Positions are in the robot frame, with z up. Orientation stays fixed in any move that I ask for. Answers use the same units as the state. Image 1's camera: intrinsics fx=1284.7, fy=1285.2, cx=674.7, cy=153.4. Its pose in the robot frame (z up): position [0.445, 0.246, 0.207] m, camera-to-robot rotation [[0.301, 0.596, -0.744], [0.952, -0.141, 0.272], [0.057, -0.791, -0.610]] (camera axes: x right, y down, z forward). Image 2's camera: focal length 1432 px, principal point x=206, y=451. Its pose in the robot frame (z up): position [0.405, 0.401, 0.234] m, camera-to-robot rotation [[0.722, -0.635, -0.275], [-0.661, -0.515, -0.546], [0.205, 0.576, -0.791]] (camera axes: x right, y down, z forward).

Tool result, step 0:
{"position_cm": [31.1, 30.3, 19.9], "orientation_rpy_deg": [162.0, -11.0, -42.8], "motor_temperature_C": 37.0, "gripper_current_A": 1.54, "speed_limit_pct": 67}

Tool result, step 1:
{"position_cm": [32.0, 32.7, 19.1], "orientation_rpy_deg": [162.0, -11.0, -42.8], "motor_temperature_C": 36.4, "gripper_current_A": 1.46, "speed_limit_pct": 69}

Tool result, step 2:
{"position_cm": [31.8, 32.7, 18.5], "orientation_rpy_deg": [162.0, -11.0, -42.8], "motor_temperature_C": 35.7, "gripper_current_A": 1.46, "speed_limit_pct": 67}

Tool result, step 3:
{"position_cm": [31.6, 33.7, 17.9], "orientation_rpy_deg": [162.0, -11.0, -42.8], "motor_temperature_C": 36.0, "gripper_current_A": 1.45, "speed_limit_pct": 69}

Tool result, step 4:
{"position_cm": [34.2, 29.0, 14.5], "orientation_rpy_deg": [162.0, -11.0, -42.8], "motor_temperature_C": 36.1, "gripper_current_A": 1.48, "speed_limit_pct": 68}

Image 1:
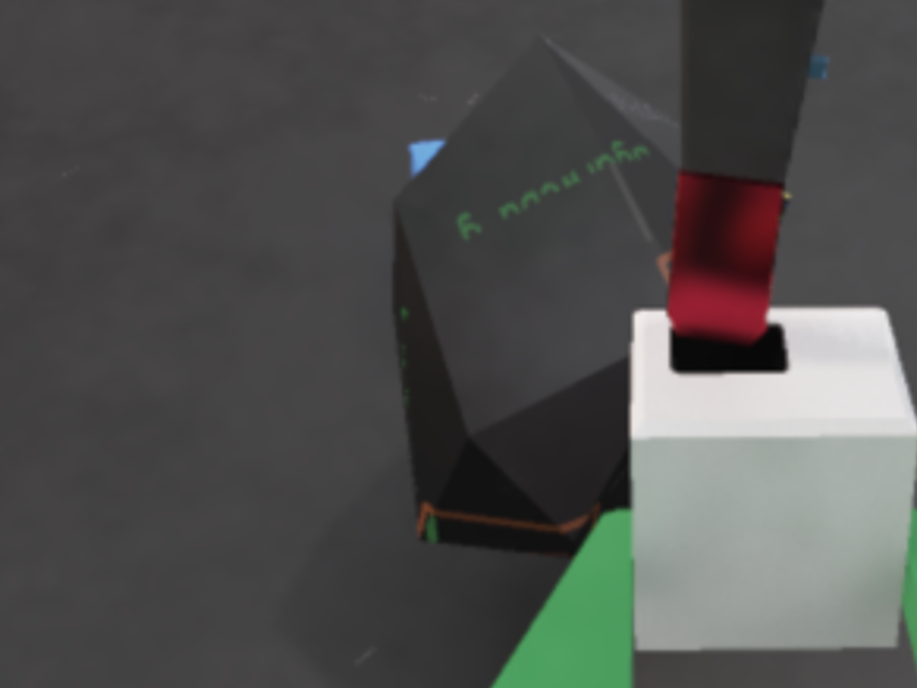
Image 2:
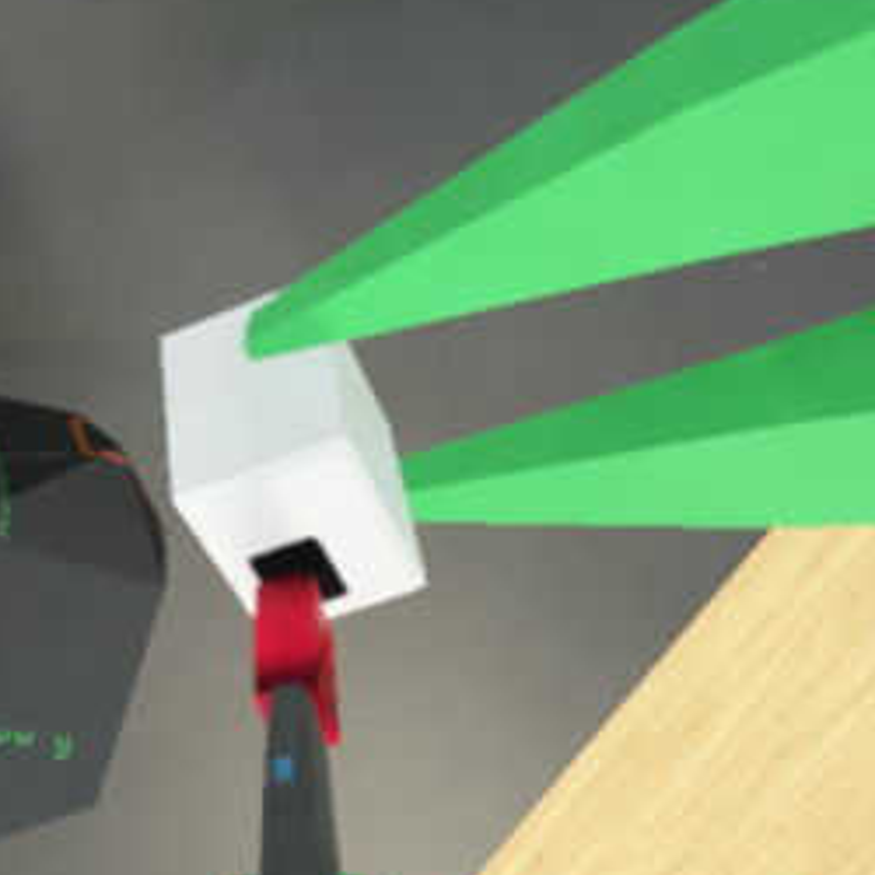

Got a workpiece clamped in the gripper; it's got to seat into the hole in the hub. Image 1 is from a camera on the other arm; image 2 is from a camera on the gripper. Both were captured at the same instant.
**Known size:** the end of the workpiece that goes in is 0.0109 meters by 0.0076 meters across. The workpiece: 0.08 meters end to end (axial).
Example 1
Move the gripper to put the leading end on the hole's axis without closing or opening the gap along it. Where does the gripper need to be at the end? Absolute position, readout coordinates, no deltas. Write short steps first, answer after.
Now at [34.2, 29.0, 14.5]
Move by [0.2, 0.1, 0.0]
x: 34.2 + 0.2 = 34.4
y: 29.0 + 0.1 = 29.1
z: 14.5 + 0.0 = 14.5
Final answer: [34.4, 29.1, 14.5]
